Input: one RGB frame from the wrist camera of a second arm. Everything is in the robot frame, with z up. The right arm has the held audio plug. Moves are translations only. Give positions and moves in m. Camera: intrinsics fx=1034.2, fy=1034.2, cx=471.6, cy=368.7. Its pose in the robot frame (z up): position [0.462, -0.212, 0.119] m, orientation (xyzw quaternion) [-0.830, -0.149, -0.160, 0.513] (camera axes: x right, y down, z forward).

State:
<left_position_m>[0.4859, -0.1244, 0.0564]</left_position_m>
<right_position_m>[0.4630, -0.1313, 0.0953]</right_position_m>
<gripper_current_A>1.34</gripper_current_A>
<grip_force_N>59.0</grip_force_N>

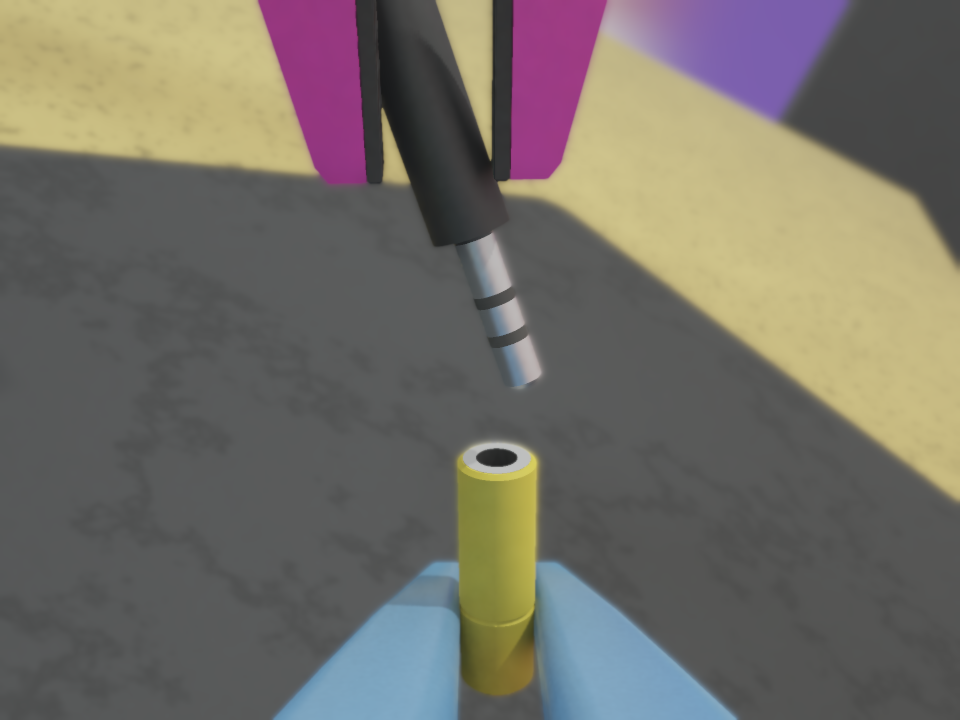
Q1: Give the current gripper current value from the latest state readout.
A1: 1.34 A

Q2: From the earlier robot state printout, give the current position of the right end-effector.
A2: [0.4630, -0.1313, 0.0953]

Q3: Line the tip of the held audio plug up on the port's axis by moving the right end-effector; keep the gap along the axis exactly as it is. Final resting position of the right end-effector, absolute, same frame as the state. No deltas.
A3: [0.4608, -0.1311, 0.0942]
